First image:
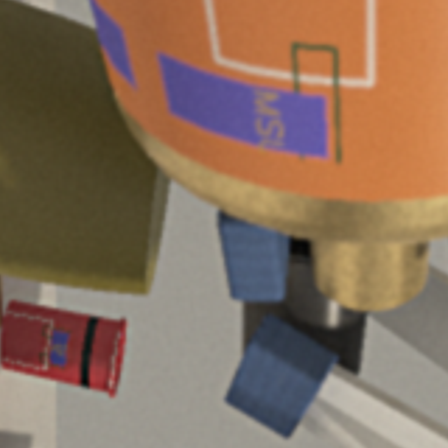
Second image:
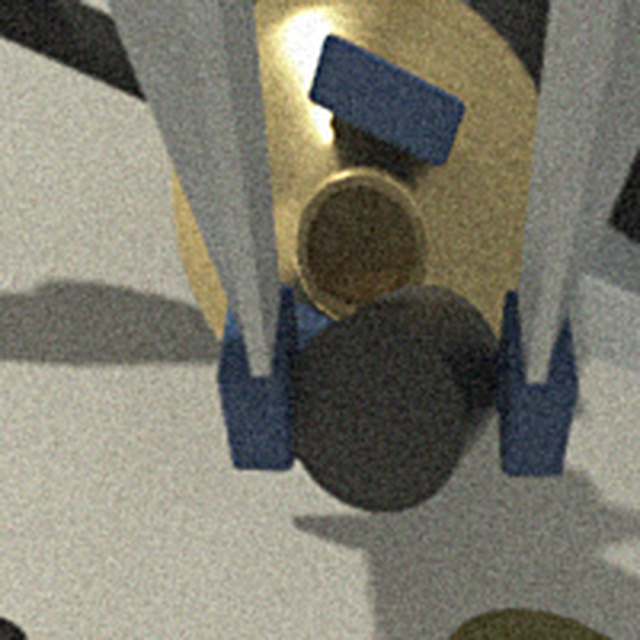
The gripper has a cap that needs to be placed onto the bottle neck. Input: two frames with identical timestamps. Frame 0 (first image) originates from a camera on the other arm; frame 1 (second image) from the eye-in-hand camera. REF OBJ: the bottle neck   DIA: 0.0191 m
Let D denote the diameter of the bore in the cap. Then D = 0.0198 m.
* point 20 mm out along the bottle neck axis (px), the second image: (356, 274)
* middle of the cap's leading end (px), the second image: (425, 374)

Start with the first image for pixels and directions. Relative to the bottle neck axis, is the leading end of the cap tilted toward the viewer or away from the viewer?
away

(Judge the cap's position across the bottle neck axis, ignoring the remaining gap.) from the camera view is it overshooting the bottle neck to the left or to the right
to the left

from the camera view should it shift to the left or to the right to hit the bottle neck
to the right

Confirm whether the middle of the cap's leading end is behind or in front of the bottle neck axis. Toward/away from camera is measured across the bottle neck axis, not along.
behind

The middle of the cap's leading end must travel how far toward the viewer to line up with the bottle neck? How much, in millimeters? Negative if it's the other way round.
14.5
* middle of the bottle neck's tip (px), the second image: (362, 252)

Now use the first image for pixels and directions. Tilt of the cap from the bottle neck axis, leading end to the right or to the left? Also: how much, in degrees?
right, 7 deg

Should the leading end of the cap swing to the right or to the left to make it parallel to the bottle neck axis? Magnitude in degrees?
left, 7 deg
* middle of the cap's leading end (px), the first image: (310, 233)
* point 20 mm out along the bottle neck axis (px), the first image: (369, 358)
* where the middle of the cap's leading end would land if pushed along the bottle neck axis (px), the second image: (425, 369)
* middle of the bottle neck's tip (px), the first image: (370, 272)
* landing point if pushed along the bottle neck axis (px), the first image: (308, 216)
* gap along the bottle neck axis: 3.4 mm

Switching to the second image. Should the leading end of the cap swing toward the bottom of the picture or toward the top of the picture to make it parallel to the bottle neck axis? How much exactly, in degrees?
0 deg

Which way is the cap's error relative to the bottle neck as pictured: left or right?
Right
